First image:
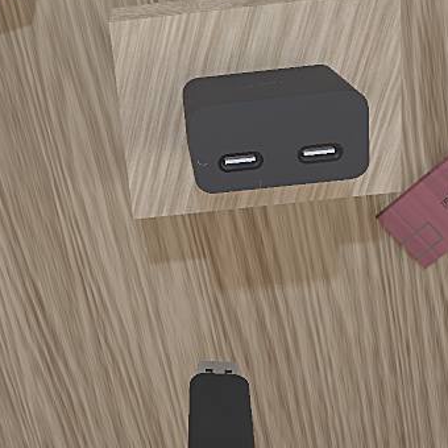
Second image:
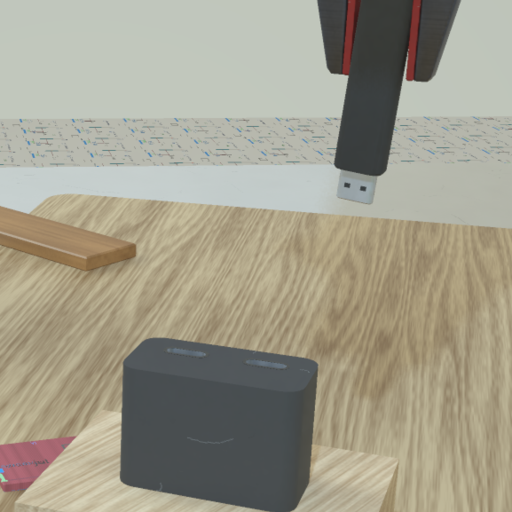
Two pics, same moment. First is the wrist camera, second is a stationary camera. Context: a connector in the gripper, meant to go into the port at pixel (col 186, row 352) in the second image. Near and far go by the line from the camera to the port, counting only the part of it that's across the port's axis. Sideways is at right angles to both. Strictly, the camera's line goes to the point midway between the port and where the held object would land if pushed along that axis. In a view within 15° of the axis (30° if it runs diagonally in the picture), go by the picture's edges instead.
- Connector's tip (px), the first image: [218, 366]
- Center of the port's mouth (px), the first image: [320, 153]
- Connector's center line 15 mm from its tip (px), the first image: [220, 418]
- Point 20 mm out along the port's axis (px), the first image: [345, 187]
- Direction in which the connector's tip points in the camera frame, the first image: [0.08, -0.31, 0.95]
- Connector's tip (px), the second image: [354, 200]
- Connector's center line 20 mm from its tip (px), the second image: [369, 111]
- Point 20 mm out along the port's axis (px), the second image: [190, 263]
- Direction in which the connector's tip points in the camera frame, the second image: [-0.10, 0.93, 0.35]
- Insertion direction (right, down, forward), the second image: [-0.02, 0.94, 0.33]
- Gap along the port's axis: 29 mm
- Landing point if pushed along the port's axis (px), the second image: [343, 325]
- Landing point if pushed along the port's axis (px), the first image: [204, 290]
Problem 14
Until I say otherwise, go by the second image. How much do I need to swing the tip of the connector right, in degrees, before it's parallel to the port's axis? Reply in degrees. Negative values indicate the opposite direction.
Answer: 5
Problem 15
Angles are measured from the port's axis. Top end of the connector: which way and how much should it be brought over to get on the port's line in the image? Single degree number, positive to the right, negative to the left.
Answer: -5°
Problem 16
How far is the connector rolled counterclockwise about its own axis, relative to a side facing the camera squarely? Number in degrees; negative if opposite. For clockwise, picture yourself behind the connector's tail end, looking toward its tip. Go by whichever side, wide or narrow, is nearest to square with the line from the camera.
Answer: -14
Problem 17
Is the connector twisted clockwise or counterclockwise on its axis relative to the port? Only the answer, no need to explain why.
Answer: Clockwise
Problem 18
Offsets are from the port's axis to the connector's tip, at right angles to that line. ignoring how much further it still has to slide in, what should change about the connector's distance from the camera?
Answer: make it closer
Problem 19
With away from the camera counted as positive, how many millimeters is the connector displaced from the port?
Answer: 24 mm
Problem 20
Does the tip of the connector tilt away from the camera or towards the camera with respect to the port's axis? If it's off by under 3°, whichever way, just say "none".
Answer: none
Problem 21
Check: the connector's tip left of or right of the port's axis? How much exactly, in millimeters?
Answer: 34 mm right
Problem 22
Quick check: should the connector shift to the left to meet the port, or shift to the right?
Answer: It should shift to the left.
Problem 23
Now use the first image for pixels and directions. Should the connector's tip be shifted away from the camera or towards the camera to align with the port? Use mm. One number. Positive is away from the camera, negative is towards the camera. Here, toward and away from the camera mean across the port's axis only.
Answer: -22
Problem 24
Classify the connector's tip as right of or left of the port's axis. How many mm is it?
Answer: 36 mm left
